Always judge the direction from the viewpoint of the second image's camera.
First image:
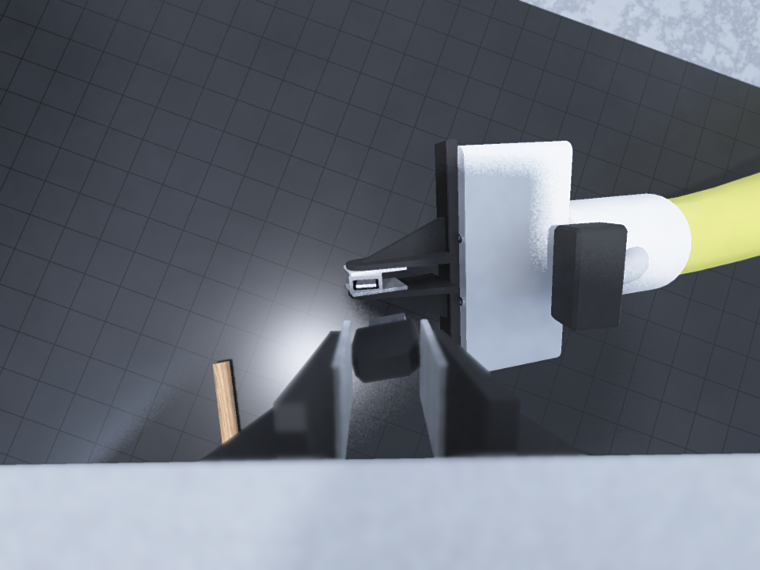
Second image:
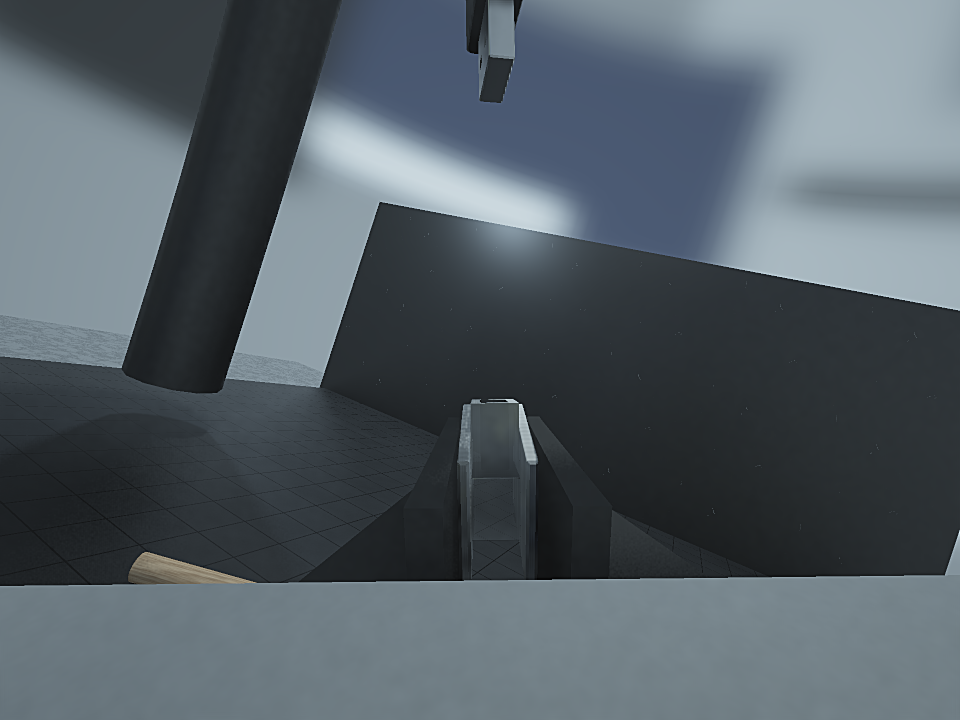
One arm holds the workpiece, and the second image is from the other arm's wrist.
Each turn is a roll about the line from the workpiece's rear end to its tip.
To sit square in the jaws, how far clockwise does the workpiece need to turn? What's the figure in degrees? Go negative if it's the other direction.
-12
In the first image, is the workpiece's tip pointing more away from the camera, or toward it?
Away
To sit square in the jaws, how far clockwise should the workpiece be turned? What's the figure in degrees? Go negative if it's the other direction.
-12
